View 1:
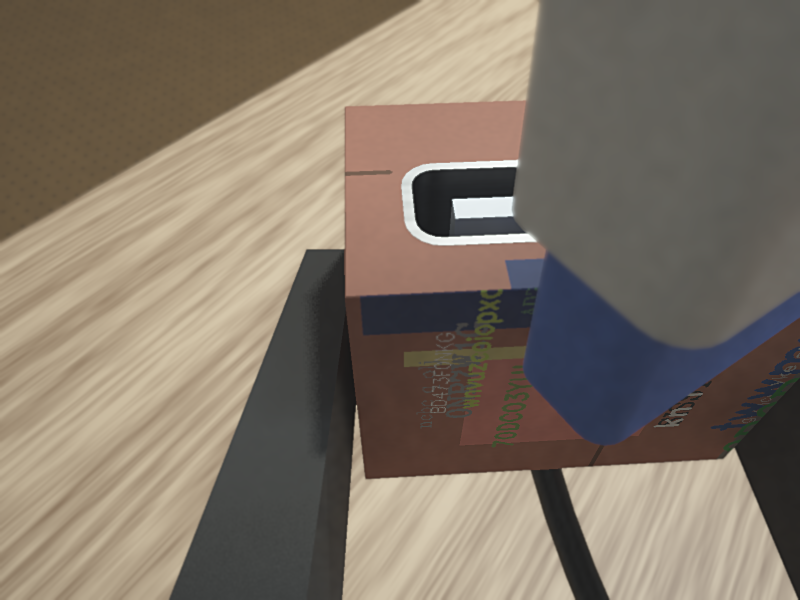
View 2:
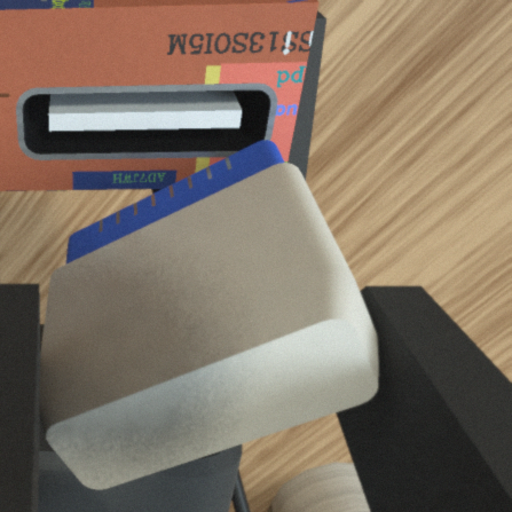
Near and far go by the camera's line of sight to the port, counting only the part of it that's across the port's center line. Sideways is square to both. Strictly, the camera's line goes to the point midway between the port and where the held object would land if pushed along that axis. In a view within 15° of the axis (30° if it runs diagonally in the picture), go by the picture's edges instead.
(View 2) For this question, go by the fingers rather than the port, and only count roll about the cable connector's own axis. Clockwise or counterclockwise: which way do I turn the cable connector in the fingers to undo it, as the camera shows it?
clockwise
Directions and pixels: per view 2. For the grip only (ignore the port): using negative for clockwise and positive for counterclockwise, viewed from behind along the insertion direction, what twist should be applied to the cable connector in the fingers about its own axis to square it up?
-31°
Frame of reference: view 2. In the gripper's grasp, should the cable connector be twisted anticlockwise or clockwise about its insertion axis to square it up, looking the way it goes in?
Clockwise
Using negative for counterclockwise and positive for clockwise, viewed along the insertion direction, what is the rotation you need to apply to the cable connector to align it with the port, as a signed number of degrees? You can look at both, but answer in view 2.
+29°
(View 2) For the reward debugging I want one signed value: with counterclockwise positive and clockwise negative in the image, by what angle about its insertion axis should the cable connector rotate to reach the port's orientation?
-29°
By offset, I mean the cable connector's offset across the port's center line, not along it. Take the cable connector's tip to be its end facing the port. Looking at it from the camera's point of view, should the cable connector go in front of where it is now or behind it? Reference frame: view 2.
front
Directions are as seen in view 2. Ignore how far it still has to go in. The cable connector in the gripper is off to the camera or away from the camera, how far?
Away from the camera, 13.2 mm.
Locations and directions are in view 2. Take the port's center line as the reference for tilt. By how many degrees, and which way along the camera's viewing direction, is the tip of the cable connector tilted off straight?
2° away from the camera
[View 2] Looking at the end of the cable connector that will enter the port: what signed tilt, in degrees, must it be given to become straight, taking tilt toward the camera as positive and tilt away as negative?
2°
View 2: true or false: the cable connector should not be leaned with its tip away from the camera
true
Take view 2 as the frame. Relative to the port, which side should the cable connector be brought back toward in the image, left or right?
Left
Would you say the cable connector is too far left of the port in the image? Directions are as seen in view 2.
No
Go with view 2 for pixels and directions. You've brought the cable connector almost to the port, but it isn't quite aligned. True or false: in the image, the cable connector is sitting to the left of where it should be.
False
